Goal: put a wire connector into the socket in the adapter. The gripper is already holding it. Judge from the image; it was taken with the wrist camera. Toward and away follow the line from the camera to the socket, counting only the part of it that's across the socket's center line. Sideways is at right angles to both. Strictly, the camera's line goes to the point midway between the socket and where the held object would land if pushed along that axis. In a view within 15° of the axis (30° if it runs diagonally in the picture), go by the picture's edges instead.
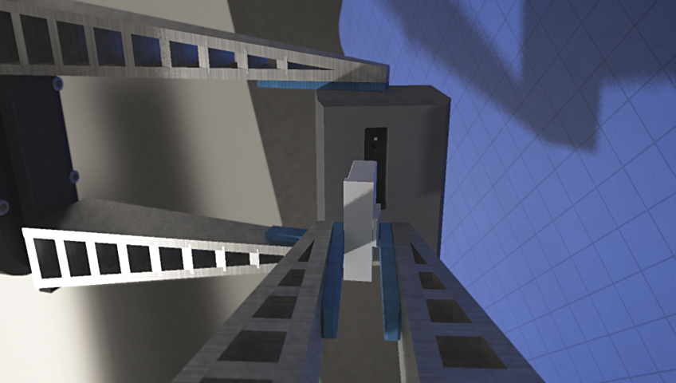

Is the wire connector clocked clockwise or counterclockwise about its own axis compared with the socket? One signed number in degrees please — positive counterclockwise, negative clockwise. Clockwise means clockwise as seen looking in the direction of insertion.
0

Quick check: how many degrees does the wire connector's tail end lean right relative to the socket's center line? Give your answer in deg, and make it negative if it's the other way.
-10

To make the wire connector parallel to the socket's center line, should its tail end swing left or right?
Right

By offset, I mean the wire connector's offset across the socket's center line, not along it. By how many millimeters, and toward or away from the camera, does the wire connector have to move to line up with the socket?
4.1 mm toward the camera.

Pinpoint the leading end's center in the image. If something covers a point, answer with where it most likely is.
(364, 202)

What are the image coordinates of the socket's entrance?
(375, 169)

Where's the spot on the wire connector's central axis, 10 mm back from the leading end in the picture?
(360, 219)

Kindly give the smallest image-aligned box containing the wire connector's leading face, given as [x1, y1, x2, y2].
[352, 159, 377, 243]

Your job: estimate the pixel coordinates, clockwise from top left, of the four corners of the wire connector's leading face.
(353, 159), (377, 160), (375, 243), (352, 241)

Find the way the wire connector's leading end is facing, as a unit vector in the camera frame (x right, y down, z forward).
[0.12, -0.34, 0.93]

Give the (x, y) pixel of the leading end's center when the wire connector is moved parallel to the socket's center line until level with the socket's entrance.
(361, 192)

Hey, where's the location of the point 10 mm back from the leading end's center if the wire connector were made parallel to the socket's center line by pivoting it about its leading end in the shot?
(369, 218)
